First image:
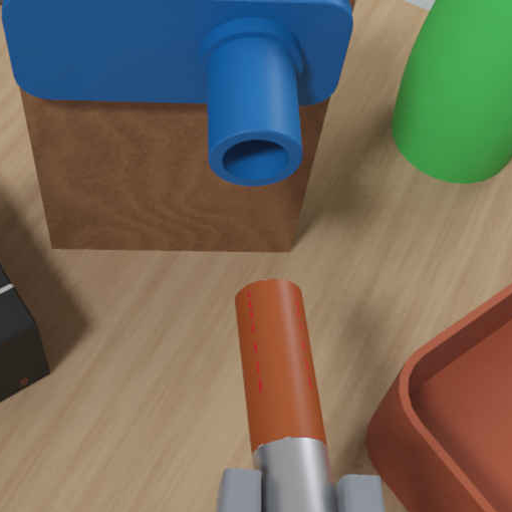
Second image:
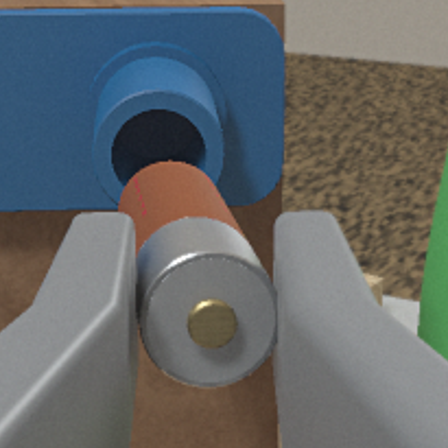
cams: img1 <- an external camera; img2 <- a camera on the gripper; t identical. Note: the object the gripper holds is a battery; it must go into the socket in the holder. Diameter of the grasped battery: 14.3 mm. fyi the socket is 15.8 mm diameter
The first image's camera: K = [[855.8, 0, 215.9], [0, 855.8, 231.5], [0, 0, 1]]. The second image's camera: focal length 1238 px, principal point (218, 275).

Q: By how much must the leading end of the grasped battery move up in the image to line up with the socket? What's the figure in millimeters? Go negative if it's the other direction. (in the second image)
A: -2
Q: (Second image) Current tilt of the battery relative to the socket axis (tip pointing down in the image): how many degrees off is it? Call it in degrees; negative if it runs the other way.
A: 5
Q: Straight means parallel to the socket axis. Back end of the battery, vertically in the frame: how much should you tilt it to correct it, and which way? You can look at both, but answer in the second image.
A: 5°, down
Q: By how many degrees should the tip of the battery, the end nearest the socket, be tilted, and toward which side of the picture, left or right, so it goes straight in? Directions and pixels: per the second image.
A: 3° to the right
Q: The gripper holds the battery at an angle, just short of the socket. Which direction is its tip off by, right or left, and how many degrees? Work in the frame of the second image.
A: Left, 3 degrees
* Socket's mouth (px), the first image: (255, 160)
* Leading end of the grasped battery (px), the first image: (268, 296)
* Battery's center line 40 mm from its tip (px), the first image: (293, 480)
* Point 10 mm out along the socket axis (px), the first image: (257, 195)
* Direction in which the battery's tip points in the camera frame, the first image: [-0.08, -0.80, 0.59]
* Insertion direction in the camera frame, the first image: [-0.02, -0.85, 0.53]
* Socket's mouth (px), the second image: (158, 155)
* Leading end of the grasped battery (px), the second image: (169, 211)
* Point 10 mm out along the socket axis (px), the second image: (159, 172)
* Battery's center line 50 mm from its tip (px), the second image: (211, 321)
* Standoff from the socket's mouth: 37 mm
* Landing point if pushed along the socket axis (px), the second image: (164, 144)
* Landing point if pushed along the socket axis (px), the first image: (260, 155)
